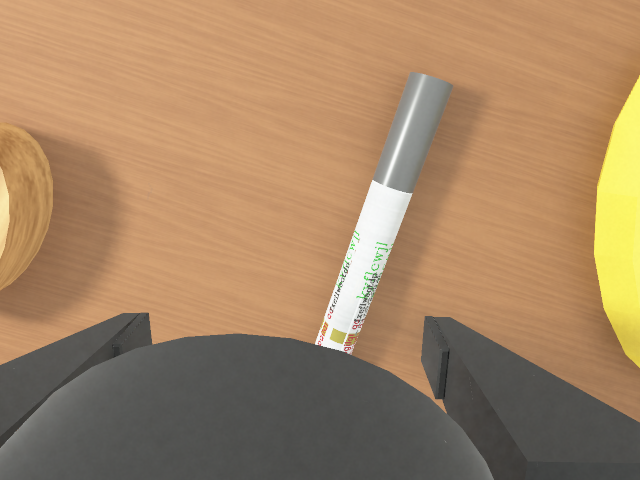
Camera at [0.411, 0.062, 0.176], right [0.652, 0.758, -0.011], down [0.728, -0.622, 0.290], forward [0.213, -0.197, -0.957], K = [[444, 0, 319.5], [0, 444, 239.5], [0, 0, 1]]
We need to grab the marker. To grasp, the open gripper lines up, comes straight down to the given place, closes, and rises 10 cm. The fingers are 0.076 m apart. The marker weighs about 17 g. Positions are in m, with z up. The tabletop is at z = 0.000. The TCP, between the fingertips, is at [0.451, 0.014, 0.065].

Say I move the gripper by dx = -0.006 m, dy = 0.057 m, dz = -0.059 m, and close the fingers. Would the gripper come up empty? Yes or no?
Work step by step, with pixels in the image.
Open fingertips: [299, 161] and [500, 163]
Their height above the table: 0.006 m
Way in: clear.
The fingers overlap it by 0.010 m from their tips.
Width at the pads: 0.020 m
Once gripped, the pads press on it head-on.
Weight: about 17 g
Center of mass: [366, 256], 0.038 m horizontally from the middle of where it's gripped
The pads can hold that.
Answer: No
